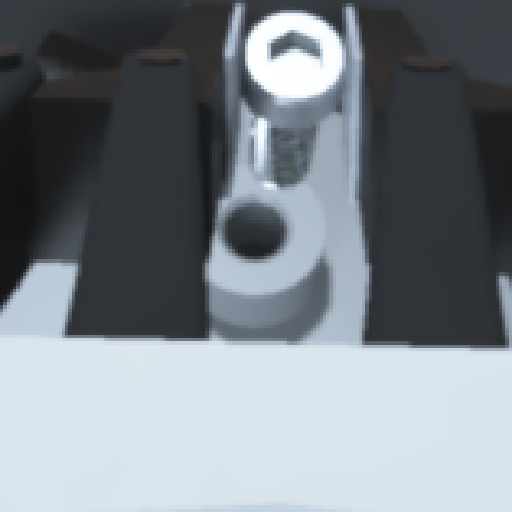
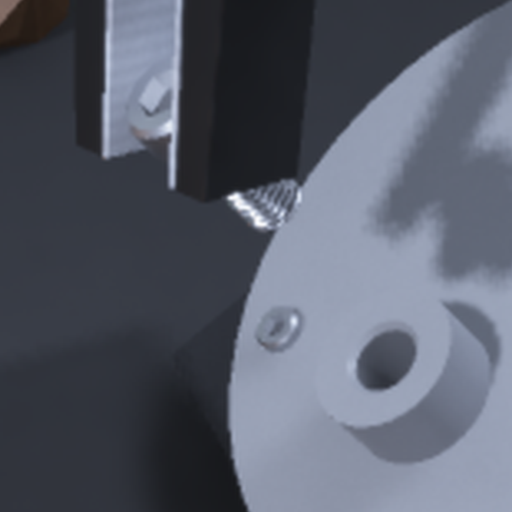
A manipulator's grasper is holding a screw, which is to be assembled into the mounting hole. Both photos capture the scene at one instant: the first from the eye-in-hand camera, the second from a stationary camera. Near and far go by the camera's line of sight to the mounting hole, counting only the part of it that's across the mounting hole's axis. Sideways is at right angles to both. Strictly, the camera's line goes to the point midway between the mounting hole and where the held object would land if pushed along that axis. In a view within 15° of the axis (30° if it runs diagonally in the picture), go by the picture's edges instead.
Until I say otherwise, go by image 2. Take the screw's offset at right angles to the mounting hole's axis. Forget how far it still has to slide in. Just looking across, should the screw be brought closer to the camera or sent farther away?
closer
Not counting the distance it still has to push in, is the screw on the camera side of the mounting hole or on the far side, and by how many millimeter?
On the far side, 4.3 mm.
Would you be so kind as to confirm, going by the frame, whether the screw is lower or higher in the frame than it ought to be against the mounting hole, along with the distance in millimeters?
Higher, 4.7 mm
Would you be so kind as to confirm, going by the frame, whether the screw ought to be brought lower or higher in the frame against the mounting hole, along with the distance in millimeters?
Lower, 4.7 mm
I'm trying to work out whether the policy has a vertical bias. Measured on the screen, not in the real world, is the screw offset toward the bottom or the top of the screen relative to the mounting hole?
Top
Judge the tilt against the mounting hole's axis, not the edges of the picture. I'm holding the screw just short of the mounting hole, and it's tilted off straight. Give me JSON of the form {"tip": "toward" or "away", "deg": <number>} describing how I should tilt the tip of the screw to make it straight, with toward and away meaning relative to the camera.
{"tip": "away", "deg": 3}
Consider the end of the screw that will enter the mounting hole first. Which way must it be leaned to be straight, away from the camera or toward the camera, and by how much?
Away from the camera, 3°
